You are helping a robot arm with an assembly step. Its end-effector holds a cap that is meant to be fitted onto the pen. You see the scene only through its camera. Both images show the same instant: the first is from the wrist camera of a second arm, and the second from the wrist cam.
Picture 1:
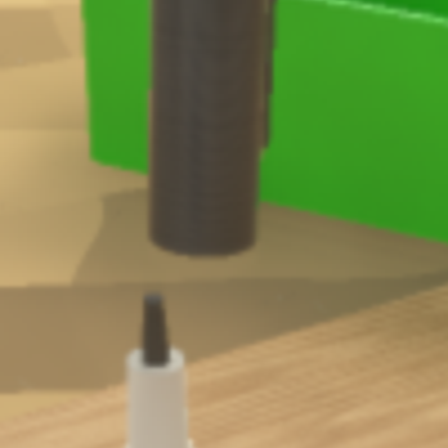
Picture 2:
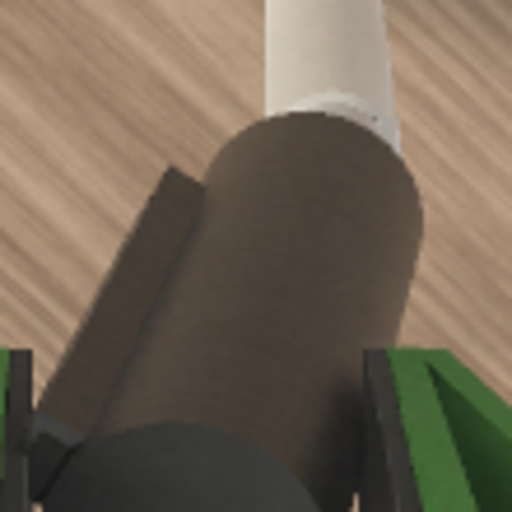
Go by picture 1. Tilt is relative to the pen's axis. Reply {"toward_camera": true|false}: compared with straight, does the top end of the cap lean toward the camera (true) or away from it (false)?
{"toward_camera": false}

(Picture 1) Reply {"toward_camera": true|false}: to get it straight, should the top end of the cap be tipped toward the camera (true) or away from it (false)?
{"toward_camera": true}

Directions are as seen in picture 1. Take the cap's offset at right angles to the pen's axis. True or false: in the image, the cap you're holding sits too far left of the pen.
False

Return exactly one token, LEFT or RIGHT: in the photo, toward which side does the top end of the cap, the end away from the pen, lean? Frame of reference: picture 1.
RIGHT

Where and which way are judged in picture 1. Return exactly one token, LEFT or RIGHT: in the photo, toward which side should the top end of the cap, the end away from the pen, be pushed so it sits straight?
LEFT
